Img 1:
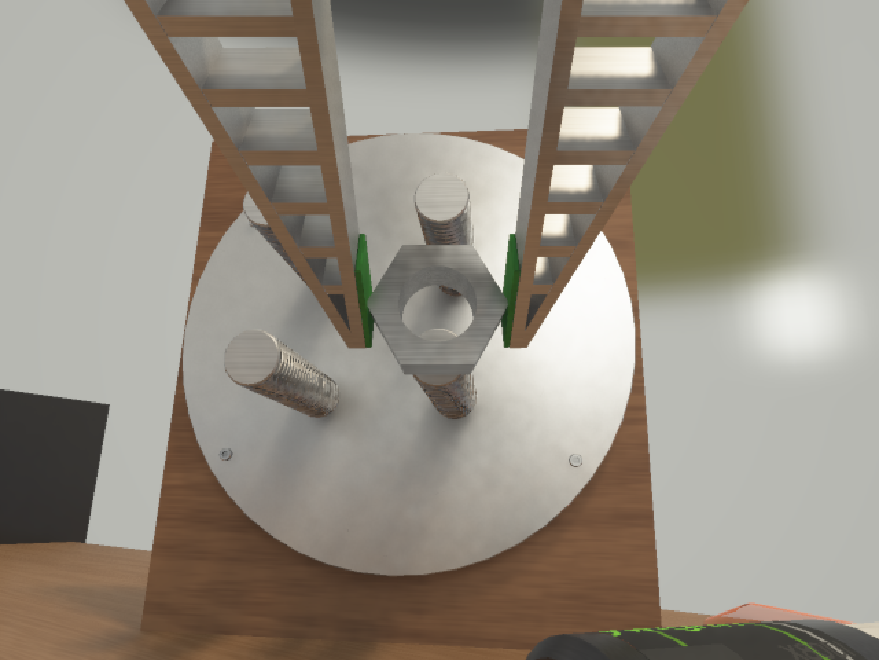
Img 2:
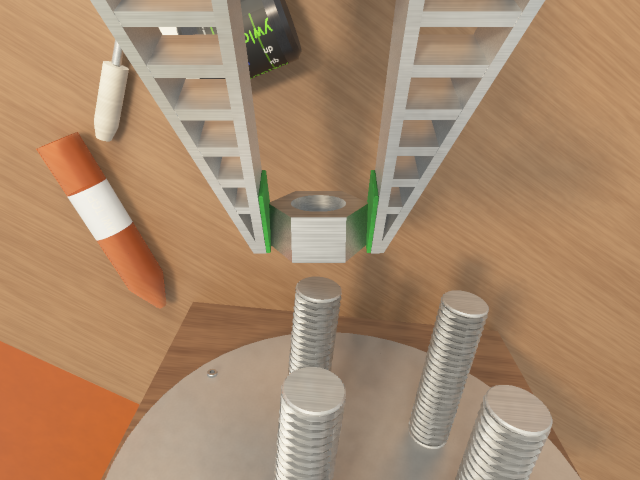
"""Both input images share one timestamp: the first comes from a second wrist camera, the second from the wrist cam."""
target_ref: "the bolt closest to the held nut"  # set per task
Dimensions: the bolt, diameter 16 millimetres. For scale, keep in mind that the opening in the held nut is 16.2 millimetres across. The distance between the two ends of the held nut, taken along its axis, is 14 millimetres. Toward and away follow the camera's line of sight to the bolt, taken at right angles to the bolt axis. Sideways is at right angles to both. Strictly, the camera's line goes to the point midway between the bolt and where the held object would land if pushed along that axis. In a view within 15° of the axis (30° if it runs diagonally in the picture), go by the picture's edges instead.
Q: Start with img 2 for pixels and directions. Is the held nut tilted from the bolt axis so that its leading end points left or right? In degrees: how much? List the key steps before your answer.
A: Leading end at [318, 245]
10 mm back along its center line: [318, 214]
If it were straight, that would be at [321, 215]
The difference has a component of 3.5 px left
At about 3.37 px/mm, that's 3.5 / 3.37 = 1.0 mm
Its tail end leans asin(1.0 / 10) = 6° that way, so its leading end points right
Final answer: right, 6°

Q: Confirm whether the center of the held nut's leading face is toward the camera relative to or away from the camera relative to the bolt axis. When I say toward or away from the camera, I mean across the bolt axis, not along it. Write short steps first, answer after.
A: Img 2: leading end at [318, 245], bolt at [319, 287]
Img 1: leading end at [437, 319], bolt at [437, 356]
Let g be the gap along the axis, d the offset away from img 2's camera, and s the offset to the right in img 2
s ≈ -1.6 mm
In img 2 it looks 12.7 mm out along the axis: 0.85 g + 0.52 d = 12.7
In img 1 it looks 7.9 mm out along the axis: 0.25 g - 0.87 d + 0.42 s = 7.9
Solving: g = 17.8 mm, d = -4.7 mm
Final answer: toward

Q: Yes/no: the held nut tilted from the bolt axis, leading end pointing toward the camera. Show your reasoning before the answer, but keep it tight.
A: If it were straight, the held nut would be seen about 64° from end-on
It's seen about 67° from end-on
Its tail end leans 67 - 64 = 3° away from the camera, so its leading end points toward the camera
Final answer: yes
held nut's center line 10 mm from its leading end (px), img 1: [437, 307]
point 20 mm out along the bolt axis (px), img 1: [428, 336]
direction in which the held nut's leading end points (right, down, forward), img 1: [0.00, 0.22, 0.97]
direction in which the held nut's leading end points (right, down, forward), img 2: [0.00, 0.93, 0.38]
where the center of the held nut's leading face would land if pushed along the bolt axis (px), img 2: [313, 294]
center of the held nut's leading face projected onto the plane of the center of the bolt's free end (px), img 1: [444, 339]

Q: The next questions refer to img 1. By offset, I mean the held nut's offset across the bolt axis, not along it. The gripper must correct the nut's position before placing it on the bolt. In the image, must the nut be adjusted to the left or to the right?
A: To the left

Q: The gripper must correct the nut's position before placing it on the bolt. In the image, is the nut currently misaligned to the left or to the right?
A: To the right
